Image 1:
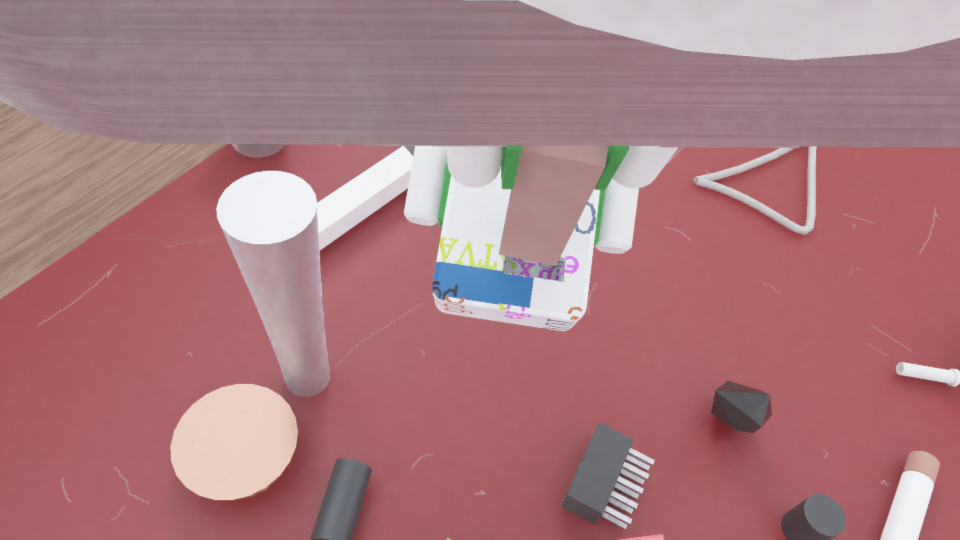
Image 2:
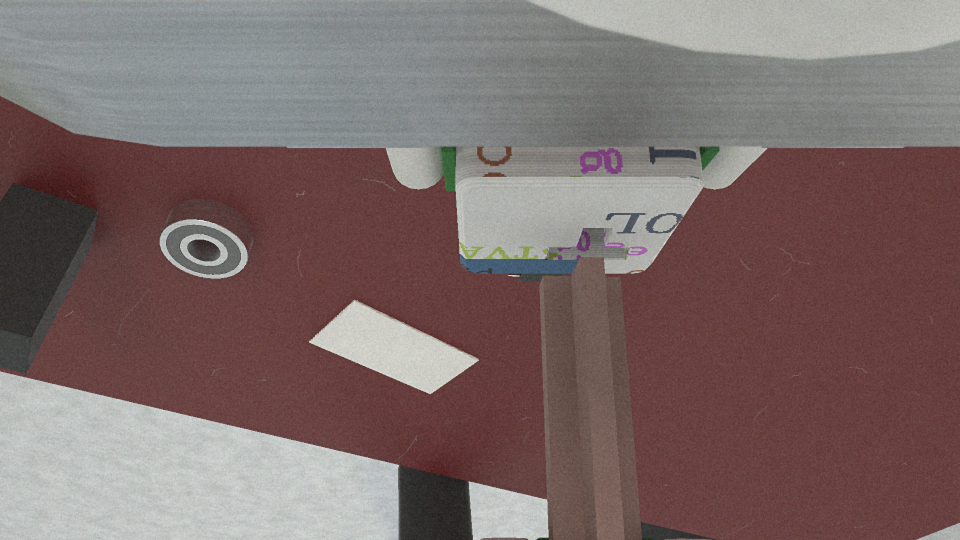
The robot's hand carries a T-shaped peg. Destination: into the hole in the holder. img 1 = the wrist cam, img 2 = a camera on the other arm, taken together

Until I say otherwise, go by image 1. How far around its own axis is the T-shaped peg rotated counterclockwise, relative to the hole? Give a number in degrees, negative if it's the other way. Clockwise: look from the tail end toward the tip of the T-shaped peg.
-2.9
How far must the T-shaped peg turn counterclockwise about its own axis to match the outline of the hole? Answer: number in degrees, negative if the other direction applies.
2.9
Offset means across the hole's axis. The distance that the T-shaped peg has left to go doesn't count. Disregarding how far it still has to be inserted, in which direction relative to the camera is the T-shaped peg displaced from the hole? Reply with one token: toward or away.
away
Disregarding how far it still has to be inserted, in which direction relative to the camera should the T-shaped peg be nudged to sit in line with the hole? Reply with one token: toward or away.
toward
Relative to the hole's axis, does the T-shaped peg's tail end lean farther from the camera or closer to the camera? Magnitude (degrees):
Farther, 1.5°
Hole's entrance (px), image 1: (536, 247)
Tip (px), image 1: (532, 233)
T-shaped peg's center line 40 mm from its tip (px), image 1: (552, 170)
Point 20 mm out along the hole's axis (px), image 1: (545, 224)
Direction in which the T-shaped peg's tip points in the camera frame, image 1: [-0.03, 0.27, 0.96]
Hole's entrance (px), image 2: (591, 244)
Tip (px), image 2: (584, 272)
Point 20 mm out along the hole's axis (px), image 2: (597, 345)
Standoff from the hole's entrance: 6.3 mm
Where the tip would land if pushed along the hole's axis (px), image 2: (582, 241)
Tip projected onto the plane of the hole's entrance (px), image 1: (530, 239)
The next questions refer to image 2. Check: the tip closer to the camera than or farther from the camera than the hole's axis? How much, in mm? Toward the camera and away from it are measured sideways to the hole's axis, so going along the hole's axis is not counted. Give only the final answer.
Closer, 2.1 mm
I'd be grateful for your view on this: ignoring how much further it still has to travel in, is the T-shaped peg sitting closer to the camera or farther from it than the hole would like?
closer
